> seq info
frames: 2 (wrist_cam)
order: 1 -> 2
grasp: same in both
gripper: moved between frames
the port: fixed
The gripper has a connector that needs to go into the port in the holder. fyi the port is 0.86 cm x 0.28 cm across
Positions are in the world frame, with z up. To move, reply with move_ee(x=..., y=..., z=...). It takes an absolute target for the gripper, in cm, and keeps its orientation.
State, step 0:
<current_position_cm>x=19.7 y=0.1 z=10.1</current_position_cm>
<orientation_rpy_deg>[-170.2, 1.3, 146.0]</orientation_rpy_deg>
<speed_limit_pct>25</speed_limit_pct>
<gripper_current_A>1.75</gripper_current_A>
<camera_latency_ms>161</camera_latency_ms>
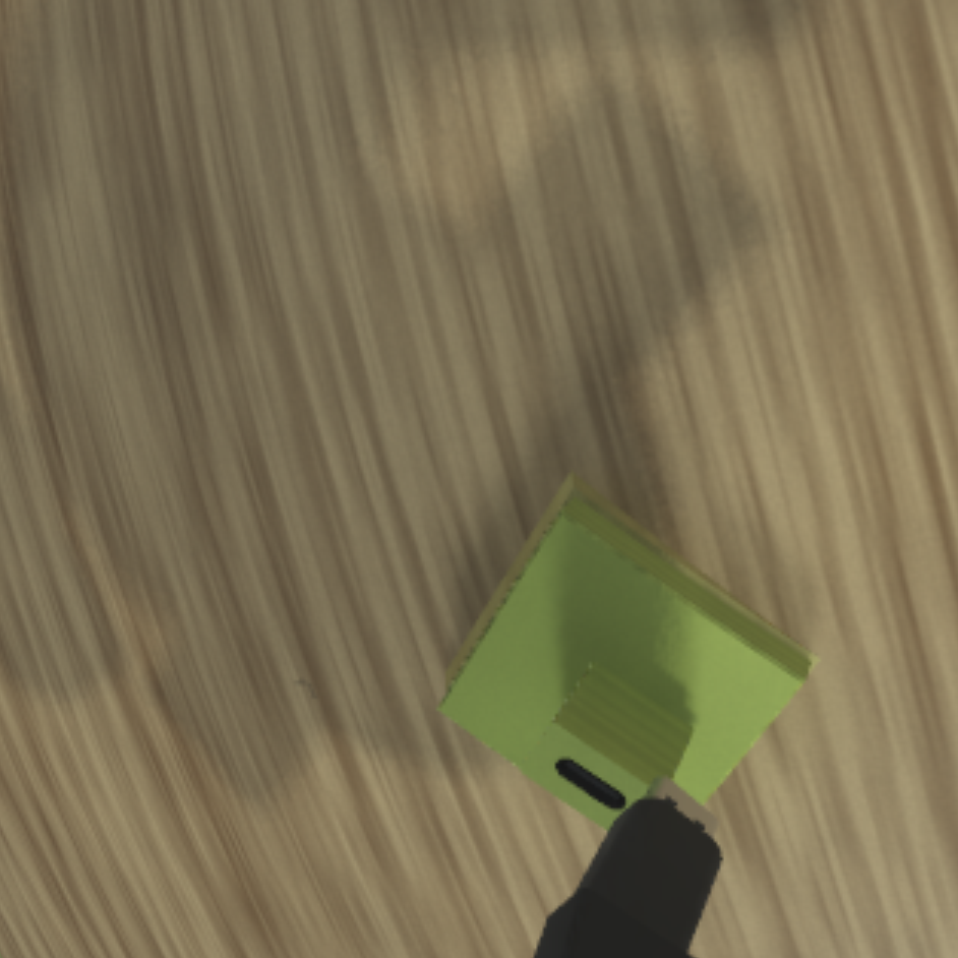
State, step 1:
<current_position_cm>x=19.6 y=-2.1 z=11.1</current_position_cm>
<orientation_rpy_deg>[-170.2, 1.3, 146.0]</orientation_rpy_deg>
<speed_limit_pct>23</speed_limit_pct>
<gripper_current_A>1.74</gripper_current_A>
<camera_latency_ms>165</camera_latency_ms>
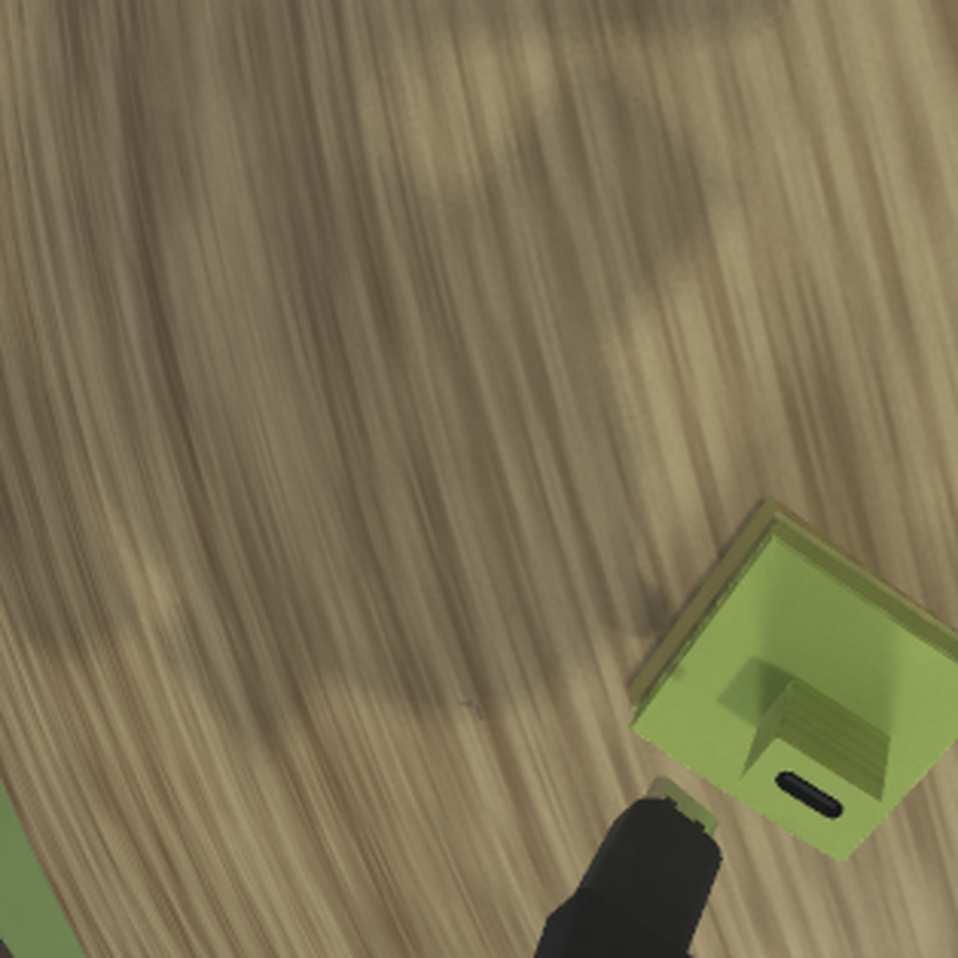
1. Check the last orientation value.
[-170.2, 1.3, 146.0]

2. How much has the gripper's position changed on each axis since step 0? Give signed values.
x=-0.1 y=-2.2 z=1.0

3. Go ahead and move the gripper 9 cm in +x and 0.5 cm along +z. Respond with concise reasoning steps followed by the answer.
Now at x=19.6 y=-2.1 z=11.1
Move by x=9.0 y=0.0 z=0.5
x: 19.6 + 9.0 = 28.6
y: -2.1 + 0.0 = -2.1
z: 11.1 + 0.5 = 11.6
Answer: move_ee(x=28.6, y=-2.1, z=11.6)
